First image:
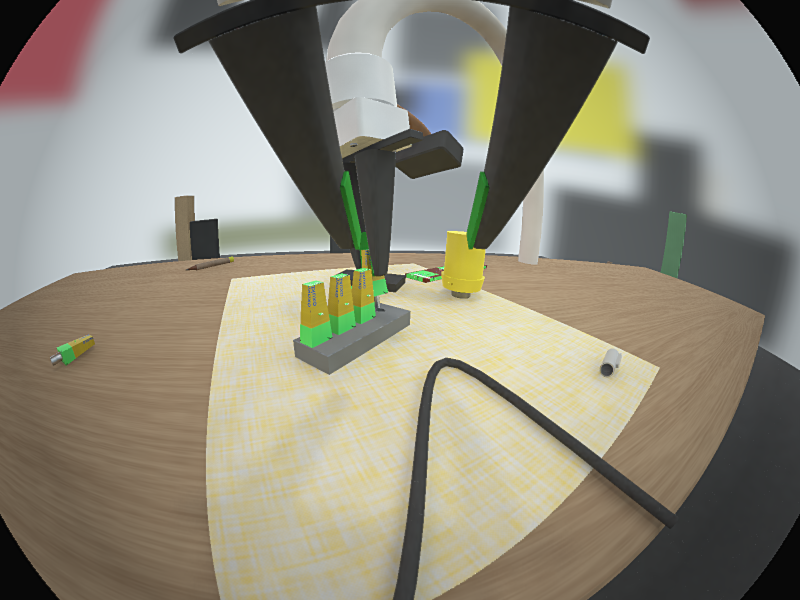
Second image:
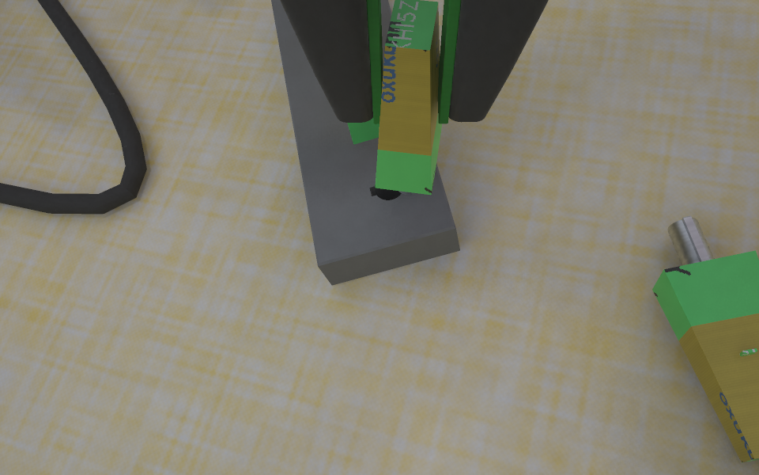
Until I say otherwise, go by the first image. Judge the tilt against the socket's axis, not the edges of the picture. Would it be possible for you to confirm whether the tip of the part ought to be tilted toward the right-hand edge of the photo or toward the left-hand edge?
It ought to be tilted toward the left-hand edge.

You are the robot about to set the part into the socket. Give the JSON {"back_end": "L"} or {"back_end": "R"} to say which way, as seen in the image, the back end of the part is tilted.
{"back_end": "L"}

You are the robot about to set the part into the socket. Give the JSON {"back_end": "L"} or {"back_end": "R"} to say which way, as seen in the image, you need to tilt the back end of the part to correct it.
{"back_end": "R"}

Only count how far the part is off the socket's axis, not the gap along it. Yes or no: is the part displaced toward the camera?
No

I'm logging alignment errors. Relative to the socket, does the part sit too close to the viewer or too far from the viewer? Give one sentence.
It sits too far from the viewer.

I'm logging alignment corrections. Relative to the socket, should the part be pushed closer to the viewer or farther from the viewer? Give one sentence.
It should be pushed closer to the viewer.

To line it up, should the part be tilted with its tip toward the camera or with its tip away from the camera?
Tilt it 5° with its tip away from the camera.

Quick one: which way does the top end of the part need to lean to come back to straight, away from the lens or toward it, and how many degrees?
Toward the lens, 5°

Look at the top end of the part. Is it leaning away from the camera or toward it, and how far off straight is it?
Away from the camera, 5 degrees

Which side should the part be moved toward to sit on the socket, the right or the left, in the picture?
right
